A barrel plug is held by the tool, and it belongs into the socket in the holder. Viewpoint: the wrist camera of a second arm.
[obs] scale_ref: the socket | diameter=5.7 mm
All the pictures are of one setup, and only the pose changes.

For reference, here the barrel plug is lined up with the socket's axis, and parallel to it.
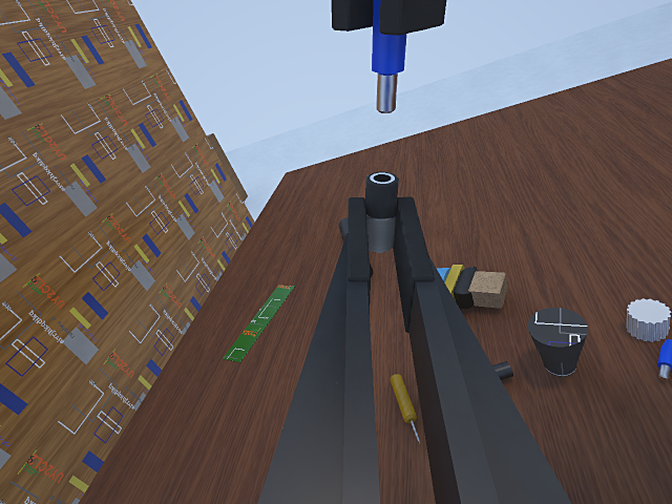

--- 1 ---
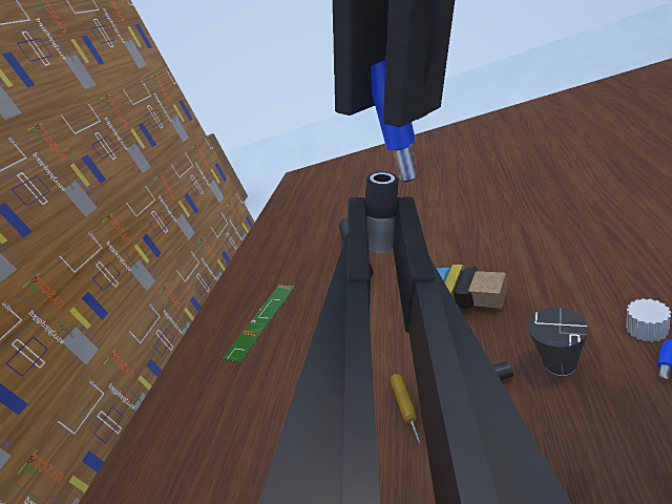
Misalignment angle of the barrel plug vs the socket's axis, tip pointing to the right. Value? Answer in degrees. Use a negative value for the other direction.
18.0
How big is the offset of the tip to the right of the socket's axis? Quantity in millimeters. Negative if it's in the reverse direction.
8
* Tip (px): [409, 179]
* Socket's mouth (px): [382, 178]
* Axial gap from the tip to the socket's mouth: 2 mm

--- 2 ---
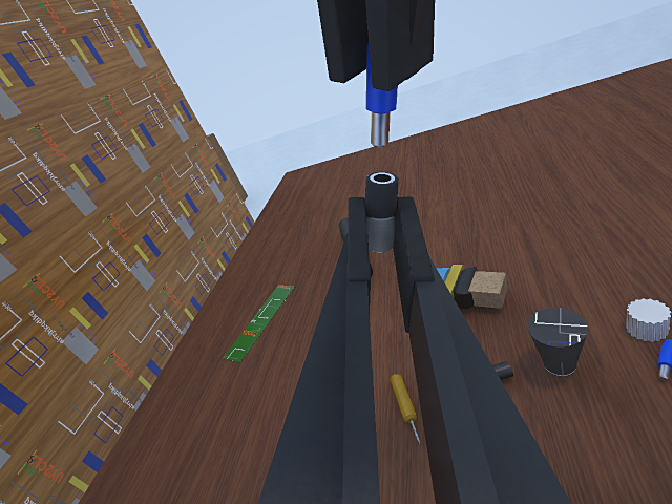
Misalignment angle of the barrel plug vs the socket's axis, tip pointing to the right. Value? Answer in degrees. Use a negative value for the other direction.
0.0
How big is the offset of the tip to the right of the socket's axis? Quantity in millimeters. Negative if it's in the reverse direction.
-1
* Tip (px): [379, 145]
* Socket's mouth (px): [382, 178]
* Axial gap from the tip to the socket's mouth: 10 mm

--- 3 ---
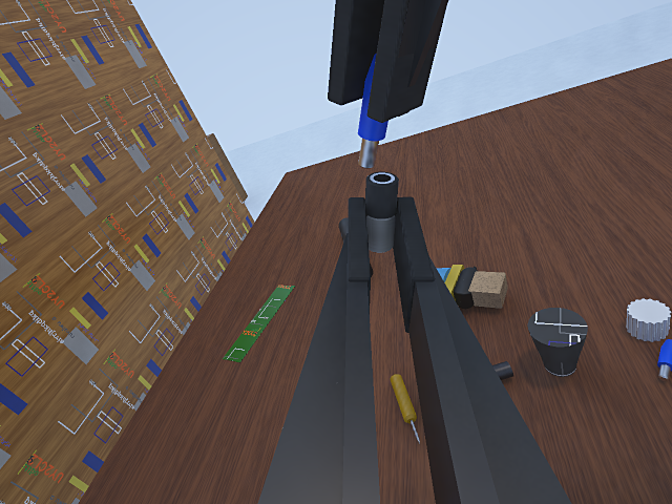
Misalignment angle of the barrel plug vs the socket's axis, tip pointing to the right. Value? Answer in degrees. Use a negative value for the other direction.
-7.6
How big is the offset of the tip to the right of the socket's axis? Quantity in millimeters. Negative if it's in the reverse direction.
-5
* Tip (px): [366, 165]
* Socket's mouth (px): [382, 178]
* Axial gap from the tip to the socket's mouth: 1 mm

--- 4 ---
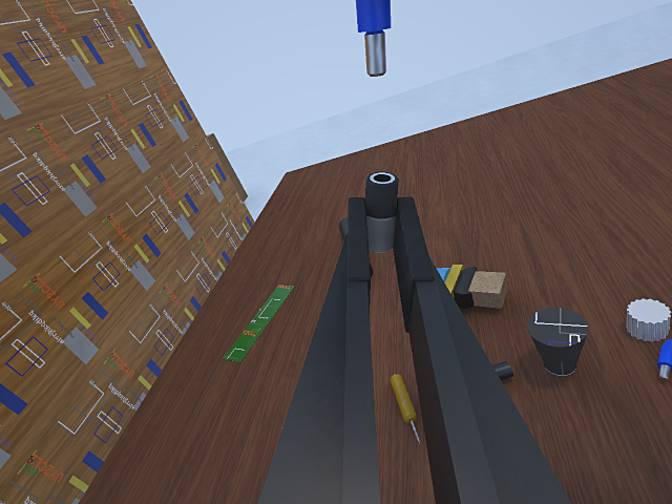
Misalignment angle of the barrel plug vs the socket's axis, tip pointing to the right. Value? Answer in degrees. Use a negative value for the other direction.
5.6
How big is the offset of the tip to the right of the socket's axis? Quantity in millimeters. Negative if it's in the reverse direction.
-3
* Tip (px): [376, 75]
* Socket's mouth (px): [382, 178]
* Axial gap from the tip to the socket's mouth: 30 mm

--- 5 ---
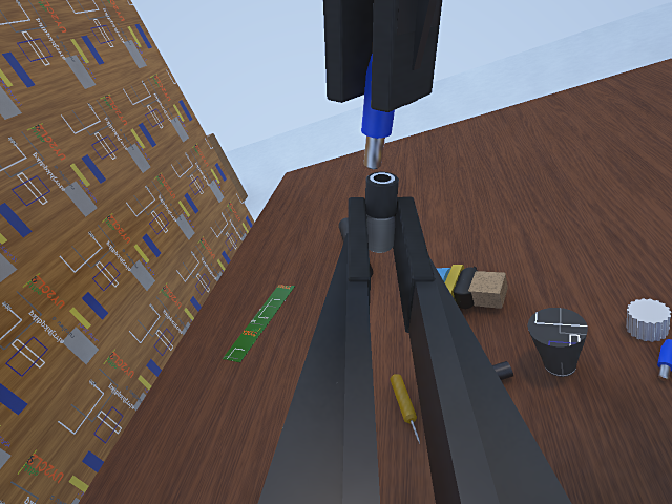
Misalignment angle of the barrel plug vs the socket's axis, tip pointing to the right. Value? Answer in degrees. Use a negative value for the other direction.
-4.3
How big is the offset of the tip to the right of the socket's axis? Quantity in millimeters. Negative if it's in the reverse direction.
-3
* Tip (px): [372, 166]
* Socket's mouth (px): [382, 178]
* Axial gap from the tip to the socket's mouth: 5 mm

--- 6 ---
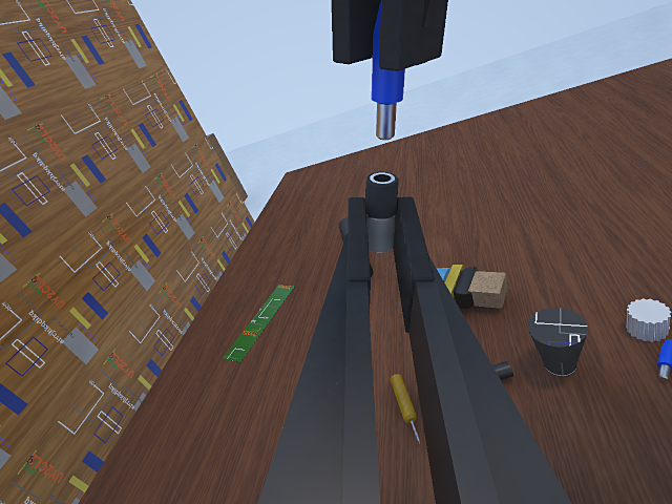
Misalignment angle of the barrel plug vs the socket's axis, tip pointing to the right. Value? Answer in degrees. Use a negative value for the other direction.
0.0
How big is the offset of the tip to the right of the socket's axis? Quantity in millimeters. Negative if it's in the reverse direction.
0
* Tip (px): [385, 137]
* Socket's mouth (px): [382, 178]
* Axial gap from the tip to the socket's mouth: 14 mm

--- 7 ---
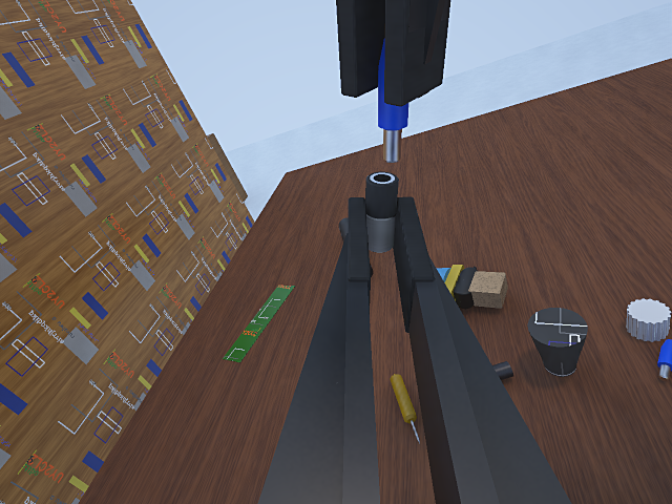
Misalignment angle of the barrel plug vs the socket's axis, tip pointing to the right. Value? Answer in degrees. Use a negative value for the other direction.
2.0
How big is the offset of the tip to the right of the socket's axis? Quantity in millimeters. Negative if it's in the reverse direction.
3
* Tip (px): [391, 160]
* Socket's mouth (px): [382, 178]
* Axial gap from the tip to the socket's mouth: 5 mm
